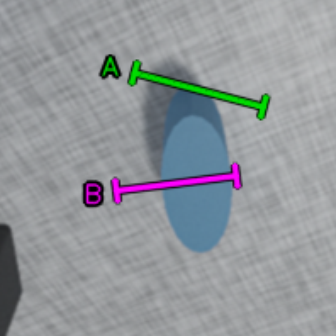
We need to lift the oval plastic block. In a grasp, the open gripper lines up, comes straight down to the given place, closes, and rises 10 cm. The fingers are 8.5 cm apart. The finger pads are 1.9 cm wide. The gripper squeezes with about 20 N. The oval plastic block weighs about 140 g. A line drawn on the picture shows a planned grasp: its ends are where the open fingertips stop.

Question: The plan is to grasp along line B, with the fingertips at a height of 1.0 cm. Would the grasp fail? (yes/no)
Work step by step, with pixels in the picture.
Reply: Open fingertips: (116, 190) and (236, 176)
Way in: clear.
The fingers overlap it by 3.5 cm from their tips.
Width at the pads: 4.2 cm
Once gripped, the pads press on it about 10° from head-on.
Weight: about 140 g
Center of mass: (196, 168), 1.9 cm horizontally from the middle of where it's gripped
The pads can hold that.
Answer: no
